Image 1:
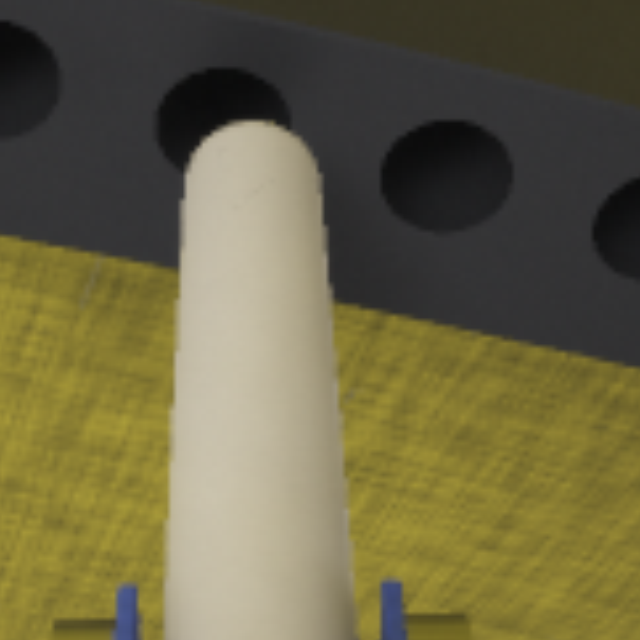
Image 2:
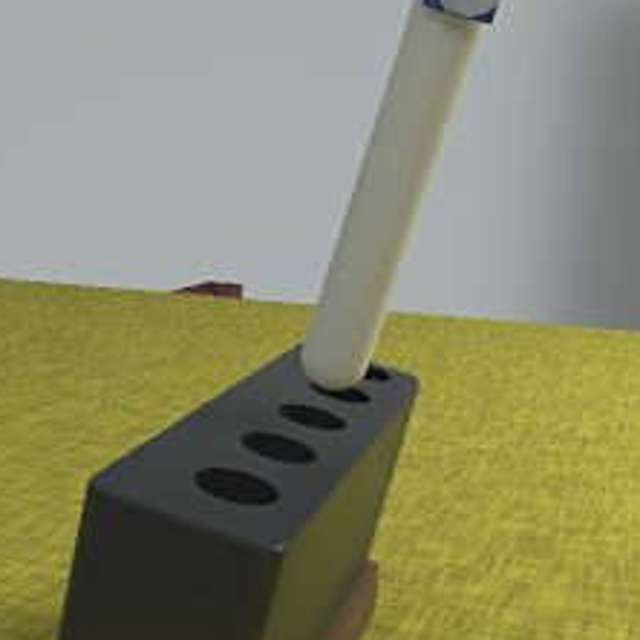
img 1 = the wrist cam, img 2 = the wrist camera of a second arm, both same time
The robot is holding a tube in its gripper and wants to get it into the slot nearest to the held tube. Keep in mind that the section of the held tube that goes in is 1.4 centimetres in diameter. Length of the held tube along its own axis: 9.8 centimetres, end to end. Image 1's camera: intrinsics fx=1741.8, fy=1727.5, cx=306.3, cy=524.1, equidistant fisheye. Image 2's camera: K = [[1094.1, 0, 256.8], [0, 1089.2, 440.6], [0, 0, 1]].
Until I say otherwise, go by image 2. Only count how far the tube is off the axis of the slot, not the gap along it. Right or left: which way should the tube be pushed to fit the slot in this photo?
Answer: It should be pushed to the left.
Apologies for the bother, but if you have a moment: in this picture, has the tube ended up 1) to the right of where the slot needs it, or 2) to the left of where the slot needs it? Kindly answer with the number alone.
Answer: 1
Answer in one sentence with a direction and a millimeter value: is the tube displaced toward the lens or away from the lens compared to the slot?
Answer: It is displaced 3 mm toward the lens.
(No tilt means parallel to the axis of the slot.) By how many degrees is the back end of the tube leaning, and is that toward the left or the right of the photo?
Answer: 3°, toward the right.
